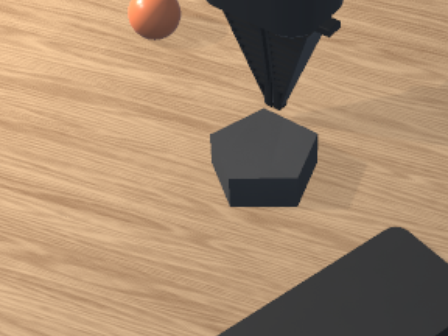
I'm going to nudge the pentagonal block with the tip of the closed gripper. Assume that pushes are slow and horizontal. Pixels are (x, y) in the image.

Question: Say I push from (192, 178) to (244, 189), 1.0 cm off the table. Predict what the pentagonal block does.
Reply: It slides, and turns counterclockwise by about 30° (seen from above).
